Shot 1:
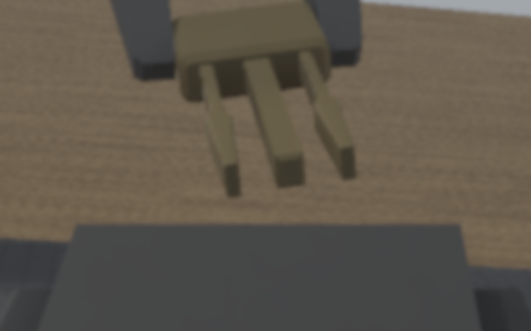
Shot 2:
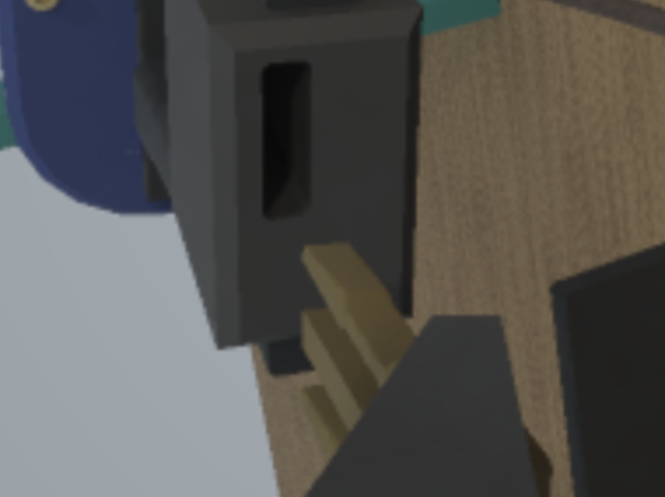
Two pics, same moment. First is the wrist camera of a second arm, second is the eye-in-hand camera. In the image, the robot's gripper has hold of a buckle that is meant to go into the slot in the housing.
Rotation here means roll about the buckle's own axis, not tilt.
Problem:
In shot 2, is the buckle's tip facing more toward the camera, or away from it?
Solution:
Away
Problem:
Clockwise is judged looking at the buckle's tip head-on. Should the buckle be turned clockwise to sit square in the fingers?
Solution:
Yes
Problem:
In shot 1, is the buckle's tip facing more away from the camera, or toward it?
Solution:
Toward
